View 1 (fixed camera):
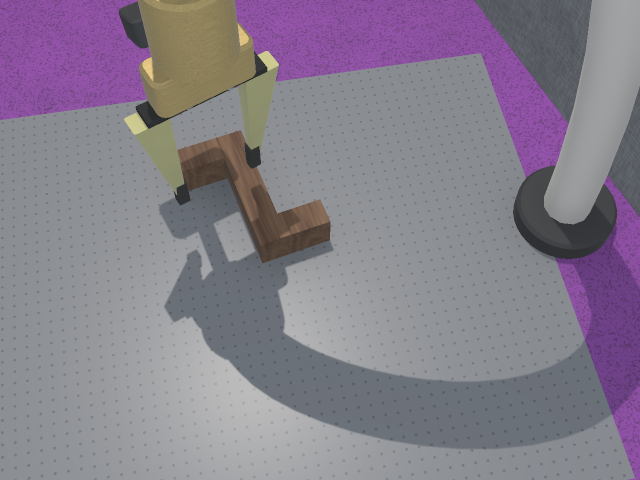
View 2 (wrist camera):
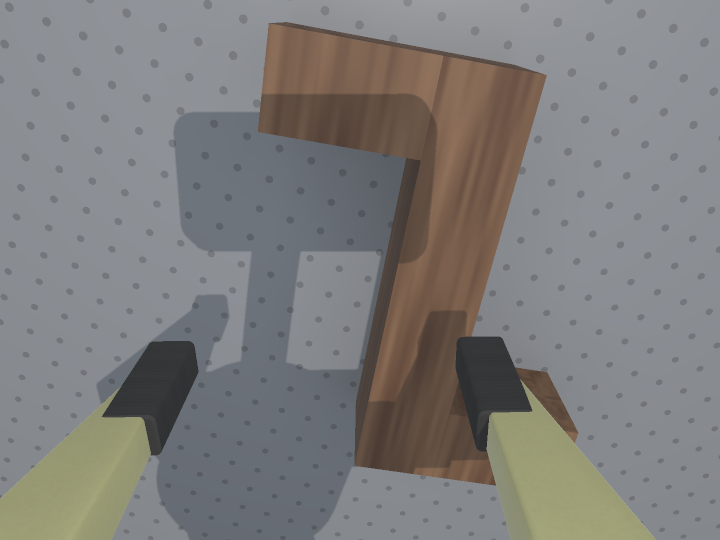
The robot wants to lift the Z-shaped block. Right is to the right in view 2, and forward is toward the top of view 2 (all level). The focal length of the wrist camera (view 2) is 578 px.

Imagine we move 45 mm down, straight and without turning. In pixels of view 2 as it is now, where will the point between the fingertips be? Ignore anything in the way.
(335, 274)

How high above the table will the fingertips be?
16 mm

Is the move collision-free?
No

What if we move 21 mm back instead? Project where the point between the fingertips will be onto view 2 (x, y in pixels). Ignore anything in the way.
(328, 429)

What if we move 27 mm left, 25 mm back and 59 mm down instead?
(257, 326)
